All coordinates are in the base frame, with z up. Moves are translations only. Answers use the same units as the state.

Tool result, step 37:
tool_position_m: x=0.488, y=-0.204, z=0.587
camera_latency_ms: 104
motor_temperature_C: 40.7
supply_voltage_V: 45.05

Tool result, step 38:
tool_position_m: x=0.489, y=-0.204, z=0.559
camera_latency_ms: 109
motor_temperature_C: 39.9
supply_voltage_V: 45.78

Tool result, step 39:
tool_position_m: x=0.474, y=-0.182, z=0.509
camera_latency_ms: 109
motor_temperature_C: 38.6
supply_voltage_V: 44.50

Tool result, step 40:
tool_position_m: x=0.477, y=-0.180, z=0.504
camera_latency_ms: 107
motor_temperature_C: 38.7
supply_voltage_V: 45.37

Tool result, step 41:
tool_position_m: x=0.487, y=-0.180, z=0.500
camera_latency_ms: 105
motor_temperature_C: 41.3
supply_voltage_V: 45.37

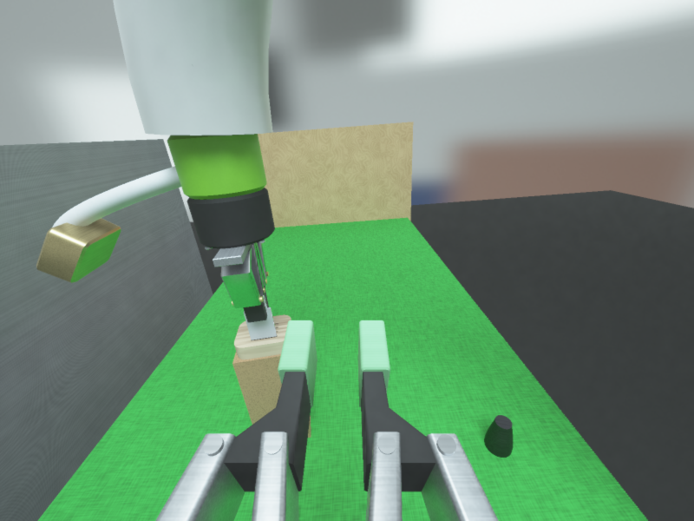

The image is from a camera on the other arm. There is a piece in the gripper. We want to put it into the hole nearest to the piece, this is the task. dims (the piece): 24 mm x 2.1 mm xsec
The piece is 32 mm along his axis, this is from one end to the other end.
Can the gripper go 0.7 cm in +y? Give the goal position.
x=0.487, y=-0.173, z=0.500
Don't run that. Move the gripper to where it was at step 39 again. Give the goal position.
x=0.474, y=-0.182, z=0.509
